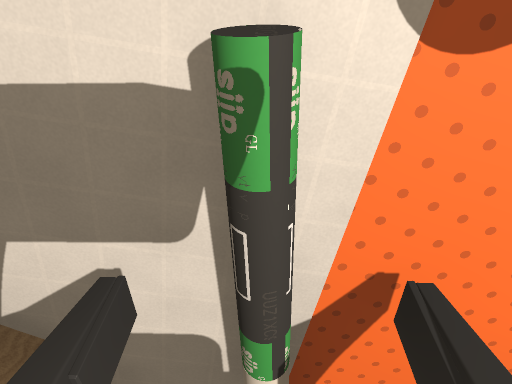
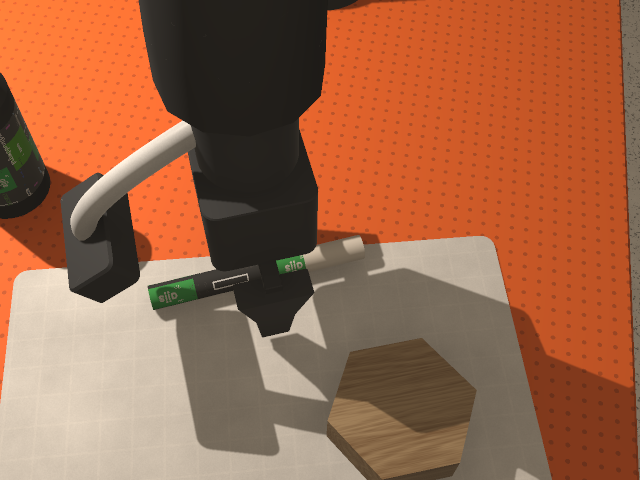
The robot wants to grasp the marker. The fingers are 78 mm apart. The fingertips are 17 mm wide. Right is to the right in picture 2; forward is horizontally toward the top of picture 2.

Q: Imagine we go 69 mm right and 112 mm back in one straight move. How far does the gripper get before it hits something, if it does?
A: About 33 mm
